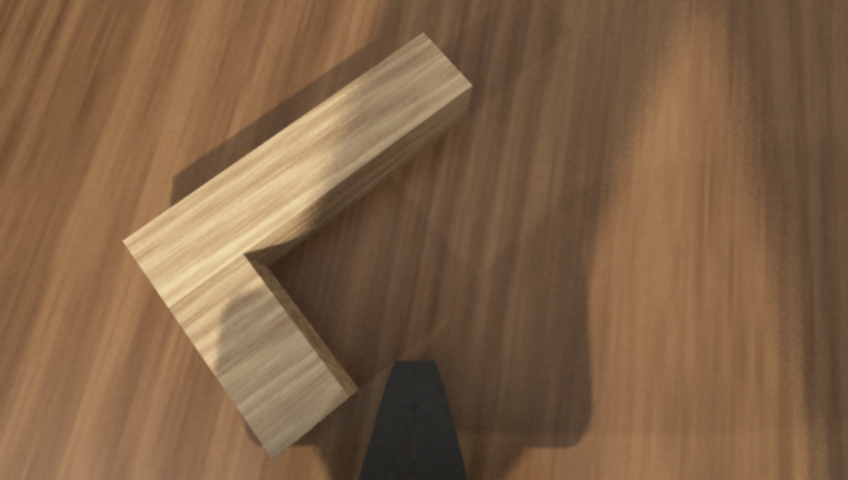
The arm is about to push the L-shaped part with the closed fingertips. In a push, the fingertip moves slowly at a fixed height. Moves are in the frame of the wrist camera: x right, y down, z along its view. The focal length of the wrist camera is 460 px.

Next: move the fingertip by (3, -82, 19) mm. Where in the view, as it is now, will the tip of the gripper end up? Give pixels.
(426, 108)

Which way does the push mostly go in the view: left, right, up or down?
up

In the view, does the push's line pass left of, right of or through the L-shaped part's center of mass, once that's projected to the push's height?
Right of it

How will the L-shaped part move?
It slides, and turns counterclockwise by about 10° (seen from above).

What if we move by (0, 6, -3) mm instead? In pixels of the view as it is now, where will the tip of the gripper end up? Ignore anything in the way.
(414, 393)

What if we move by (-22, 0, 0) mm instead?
(340, 369)

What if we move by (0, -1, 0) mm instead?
(415, 366)
